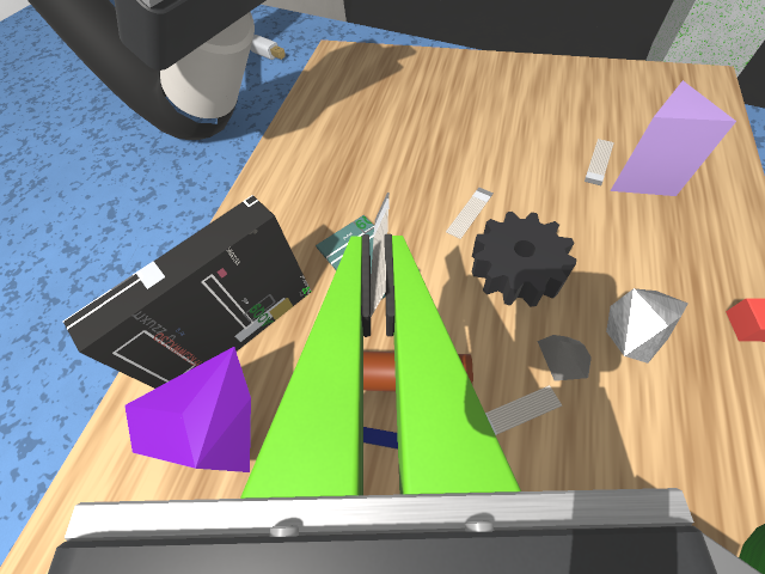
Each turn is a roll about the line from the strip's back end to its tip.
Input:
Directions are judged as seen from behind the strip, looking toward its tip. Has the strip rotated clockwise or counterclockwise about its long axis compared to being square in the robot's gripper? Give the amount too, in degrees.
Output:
22° clockwise
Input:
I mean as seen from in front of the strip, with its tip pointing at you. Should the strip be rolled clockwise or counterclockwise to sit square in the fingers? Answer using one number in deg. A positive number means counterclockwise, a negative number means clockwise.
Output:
-22
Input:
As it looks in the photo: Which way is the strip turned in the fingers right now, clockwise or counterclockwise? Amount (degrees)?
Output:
22° clockwise
